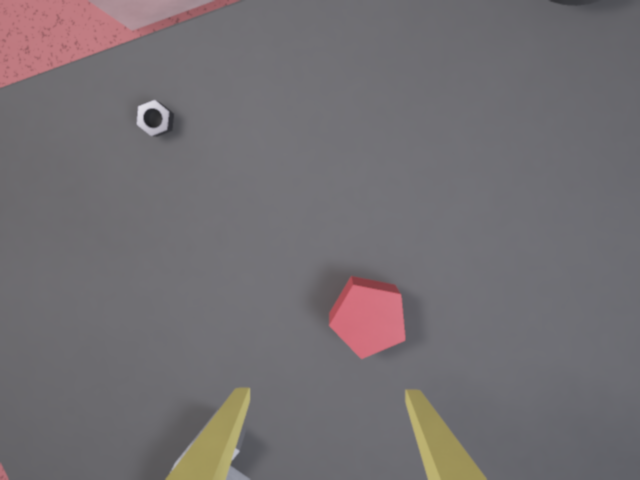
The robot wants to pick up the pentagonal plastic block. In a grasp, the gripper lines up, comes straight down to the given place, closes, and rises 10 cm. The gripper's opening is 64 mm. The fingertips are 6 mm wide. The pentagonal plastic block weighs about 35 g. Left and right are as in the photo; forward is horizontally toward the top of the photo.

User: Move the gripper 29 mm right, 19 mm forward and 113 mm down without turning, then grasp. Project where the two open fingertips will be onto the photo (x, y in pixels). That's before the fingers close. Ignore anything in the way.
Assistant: (323, 279) and (421, 279)

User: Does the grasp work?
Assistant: No.
